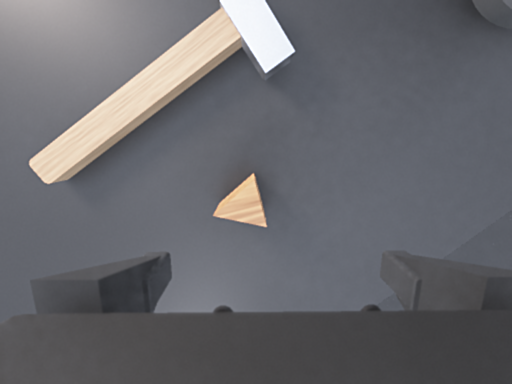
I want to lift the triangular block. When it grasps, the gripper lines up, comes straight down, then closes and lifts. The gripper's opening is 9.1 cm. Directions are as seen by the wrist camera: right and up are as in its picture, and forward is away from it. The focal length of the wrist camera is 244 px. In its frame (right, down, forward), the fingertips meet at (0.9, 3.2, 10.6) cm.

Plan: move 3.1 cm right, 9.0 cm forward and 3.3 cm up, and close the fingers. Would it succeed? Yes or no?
No

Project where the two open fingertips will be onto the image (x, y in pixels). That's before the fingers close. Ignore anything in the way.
(249, 191) and (362, 190)

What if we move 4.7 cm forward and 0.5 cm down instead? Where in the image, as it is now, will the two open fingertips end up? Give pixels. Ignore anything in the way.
(197, 250) and (342, 249)
